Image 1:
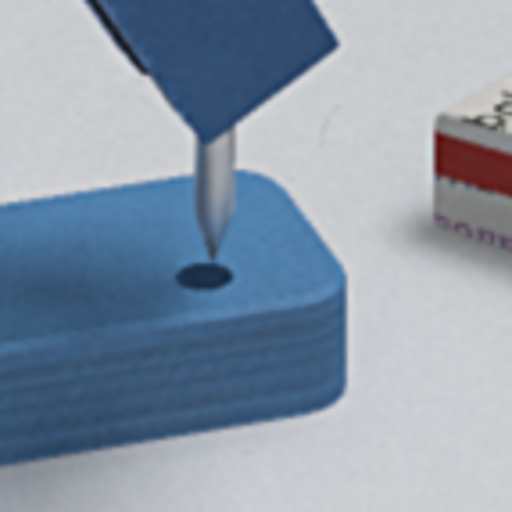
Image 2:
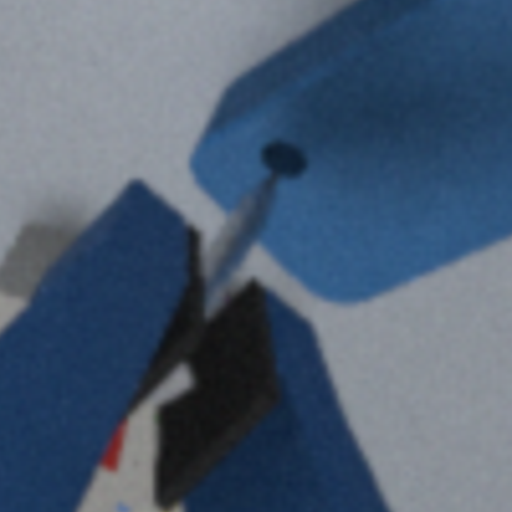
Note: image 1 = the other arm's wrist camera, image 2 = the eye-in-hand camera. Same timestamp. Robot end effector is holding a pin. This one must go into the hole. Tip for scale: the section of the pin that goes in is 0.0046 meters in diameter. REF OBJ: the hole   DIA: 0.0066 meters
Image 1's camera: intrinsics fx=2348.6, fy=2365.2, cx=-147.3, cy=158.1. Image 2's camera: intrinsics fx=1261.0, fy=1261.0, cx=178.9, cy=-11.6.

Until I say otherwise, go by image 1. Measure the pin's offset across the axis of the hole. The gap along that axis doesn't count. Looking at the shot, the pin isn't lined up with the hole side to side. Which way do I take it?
Left
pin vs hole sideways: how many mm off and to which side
1.0 mm, right
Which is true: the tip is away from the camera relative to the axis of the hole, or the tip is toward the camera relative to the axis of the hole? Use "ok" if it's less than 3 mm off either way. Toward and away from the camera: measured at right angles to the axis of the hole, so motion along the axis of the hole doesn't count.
ok
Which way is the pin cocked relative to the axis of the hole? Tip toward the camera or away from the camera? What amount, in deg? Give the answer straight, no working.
7° away
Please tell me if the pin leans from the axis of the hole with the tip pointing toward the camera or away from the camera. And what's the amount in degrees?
7° away
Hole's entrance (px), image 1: [204, 276]
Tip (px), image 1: [212, 259]
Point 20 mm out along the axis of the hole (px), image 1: [198, 116]
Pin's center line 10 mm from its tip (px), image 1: [214, 186]
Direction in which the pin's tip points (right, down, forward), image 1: [0.07, 0.84, 0.54]
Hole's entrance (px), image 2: [283, 159]
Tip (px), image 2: [277, 174]
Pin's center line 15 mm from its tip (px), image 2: [234, 240]
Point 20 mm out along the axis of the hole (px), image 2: [241, 263]
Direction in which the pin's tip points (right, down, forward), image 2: [0.42, -0.45, 0.79]
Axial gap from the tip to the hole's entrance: 1.7 mm
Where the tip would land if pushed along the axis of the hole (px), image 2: [280, 165]
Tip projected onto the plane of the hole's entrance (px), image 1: [213, 272]
